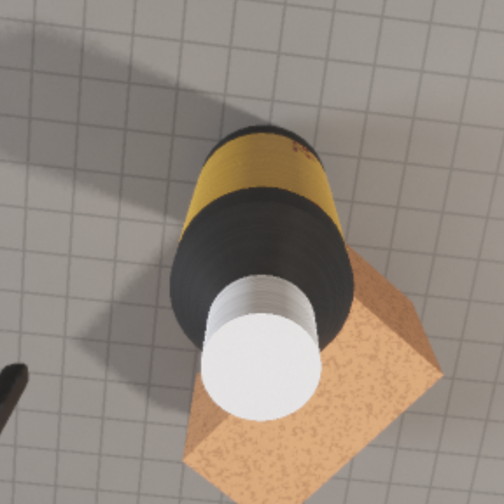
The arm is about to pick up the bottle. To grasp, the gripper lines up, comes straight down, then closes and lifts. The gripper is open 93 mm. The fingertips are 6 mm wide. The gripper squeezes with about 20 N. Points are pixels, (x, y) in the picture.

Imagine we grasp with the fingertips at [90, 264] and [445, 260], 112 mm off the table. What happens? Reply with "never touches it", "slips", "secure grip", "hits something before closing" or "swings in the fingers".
slips
